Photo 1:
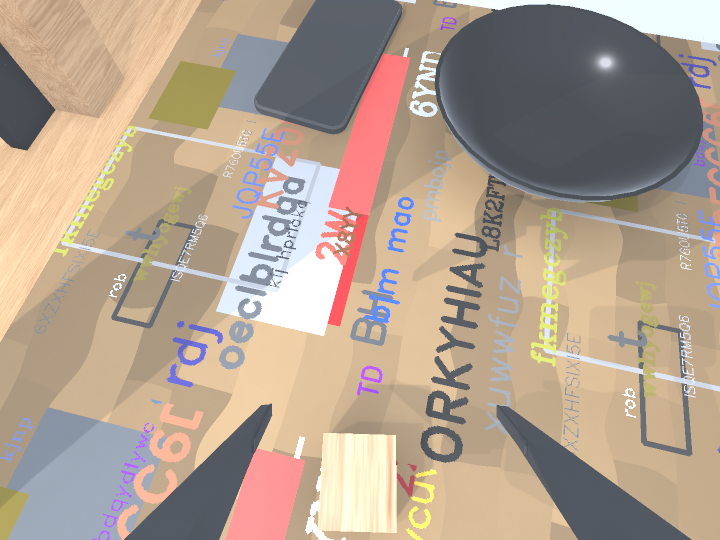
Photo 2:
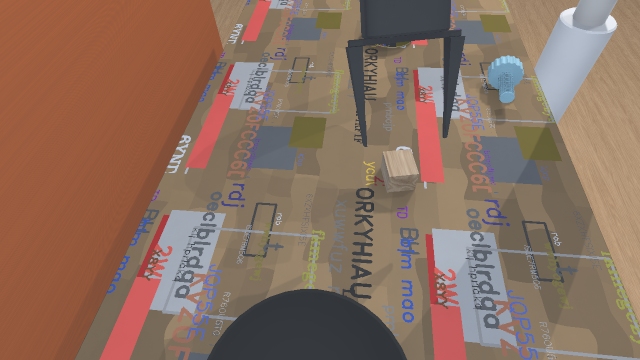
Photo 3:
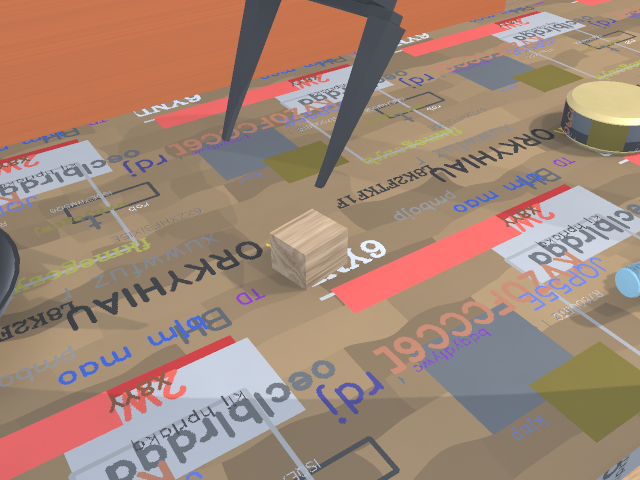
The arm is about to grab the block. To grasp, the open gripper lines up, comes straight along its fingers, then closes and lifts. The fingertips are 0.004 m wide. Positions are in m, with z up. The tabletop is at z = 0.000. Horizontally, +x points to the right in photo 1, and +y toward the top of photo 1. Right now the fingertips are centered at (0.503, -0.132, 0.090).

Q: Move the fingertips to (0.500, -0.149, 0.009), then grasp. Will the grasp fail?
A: No.

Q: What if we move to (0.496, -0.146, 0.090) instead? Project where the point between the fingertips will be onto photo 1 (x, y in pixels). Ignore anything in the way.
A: (367, 452)

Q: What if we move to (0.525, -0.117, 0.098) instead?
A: (448, 364)

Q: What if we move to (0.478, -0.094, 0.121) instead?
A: (313, 279)

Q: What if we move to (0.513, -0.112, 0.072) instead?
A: (407, 366)

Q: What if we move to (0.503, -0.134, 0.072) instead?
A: (381, 422)

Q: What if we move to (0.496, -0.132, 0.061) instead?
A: (365, 419)

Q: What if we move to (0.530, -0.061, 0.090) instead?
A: (444, 237)

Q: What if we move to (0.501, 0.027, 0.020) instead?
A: (370, 170)
